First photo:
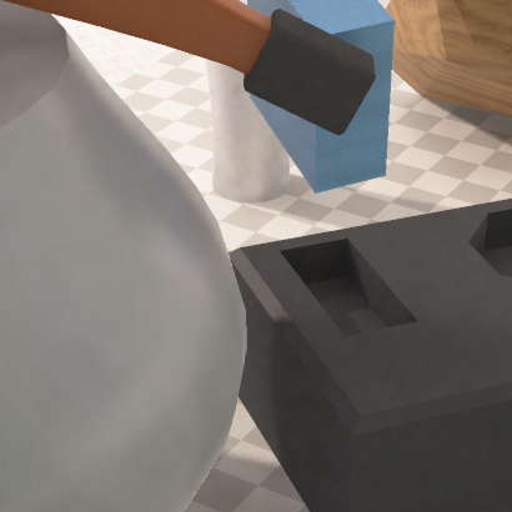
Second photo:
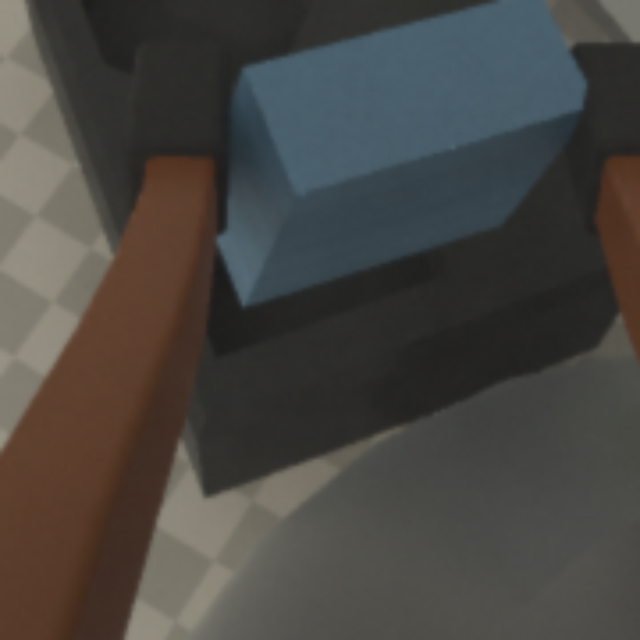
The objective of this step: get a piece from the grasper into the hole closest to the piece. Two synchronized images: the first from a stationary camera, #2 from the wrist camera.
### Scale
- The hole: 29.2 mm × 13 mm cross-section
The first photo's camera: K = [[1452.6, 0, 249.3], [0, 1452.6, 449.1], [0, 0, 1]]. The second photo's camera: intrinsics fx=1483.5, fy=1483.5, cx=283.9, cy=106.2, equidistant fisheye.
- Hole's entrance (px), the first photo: (346, 284)
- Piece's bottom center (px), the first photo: (315, 135)
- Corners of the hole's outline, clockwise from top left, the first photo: (279, 250), (347, 238), (418, 321), (344, 336)
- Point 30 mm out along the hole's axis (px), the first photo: (354, 120)
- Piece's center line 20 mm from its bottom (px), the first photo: (316, 20)
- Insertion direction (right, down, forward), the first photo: [0.00, 0.79, 0.61]
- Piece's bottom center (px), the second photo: (354, 212)
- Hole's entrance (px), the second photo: (314, 266)
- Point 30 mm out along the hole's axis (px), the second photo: (326, 149)
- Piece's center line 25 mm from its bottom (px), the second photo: (421, 93)
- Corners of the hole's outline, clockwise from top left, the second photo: (177, 259), (407, 178), (451, 272), (216, 358)
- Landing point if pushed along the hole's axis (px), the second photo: (338, 316)
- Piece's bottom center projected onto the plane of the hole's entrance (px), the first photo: (310, 292)
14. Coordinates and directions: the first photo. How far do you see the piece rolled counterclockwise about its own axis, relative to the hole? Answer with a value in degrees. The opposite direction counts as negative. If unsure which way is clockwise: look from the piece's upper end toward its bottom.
0
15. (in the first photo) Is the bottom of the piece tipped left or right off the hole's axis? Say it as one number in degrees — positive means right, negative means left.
1
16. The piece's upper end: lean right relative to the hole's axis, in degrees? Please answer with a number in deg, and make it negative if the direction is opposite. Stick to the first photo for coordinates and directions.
-1
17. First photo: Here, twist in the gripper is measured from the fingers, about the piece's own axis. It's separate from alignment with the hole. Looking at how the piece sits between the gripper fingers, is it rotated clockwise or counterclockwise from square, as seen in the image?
Counterclockwise
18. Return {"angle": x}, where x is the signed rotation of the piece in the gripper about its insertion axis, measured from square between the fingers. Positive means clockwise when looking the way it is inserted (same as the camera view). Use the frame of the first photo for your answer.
{"angle": -22}
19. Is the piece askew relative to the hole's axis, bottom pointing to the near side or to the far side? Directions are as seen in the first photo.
Far side
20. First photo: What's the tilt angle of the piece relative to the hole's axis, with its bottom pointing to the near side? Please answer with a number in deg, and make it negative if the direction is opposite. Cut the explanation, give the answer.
-9
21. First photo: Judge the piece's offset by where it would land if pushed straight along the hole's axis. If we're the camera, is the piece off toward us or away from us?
toward us
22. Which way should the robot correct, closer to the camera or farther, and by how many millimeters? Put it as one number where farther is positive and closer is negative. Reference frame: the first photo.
+3.0 mm
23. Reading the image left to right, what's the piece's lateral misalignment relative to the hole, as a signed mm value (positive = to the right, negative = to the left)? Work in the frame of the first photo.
-6.0 mm
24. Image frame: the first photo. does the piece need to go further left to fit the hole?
no
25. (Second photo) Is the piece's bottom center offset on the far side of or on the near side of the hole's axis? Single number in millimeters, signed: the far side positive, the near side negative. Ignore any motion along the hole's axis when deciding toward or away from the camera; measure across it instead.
-5.8
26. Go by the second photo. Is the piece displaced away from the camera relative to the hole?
No
